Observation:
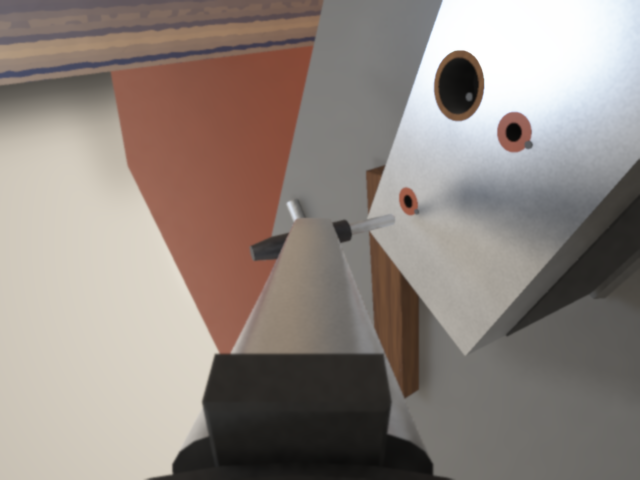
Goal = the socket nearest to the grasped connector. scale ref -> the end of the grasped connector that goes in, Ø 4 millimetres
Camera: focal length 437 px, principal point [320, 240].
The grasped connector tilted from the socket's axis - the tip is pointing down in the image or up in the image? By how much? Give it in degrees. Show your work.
Tip at [393, 218]
50 mm back along its center line: [253, 253]
If it were straight, that would be at [258, 259]
The difference has a component of 7.4 px up in the image
At about 3.33 px/mm, that's 7.4 / 3.33 = 2.2 mm
Its rear end leans asin(2.2 / 50) = 3° that way, so its tip points down in the image
Final answer: down, 3°
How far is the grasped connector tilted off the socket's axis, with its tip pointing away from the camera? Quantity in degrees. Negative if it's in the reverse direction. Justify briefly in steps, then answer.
If it were straight, the grasped connector would be seen about 55° from end-on
It's seen about 60° from end-on
Its rear end leans 60 - 55 = 5° farther from the camera, so its tip points closer to the camera
Final answer: -5
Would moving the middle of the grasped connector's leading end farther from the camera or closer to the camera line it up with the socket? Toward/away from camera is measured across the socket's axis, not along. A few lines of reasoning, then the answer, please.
Tip at [393, 218], socket at [408, 201]
Gap along the axis ≈ 5.8 mm
Pushed straight in, it lands at [406, 214]
Its miss has a component of 5.4 px farther from the camera
Scale that way ≈ 1.78 px/mm
Offset = 5.4 / 1.78 = 3.0 mm
Final answer: closer
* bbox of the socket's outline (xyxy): [403, 194, 412, 208]
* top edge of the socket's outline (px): [406, 194]
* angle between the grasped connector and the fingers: 66°
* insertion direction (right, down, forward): [0.87, -0.26, 0.42]
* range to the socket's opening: 15.4 cm
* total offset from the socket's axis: 5.3 mm
